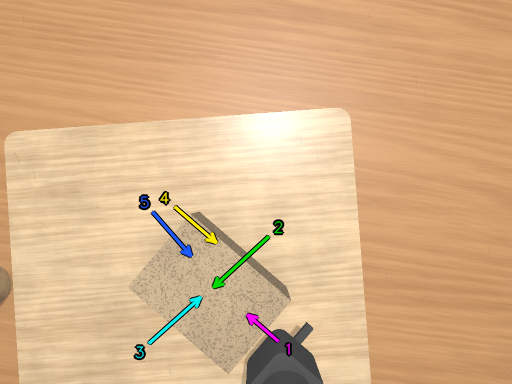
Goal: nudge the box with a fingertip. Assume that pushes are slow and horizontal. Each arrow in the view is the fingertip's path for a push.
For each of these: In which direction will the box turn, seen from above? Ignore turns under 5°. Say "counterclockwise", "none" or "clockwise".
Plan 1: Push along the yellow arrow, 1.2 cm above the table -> clockwise
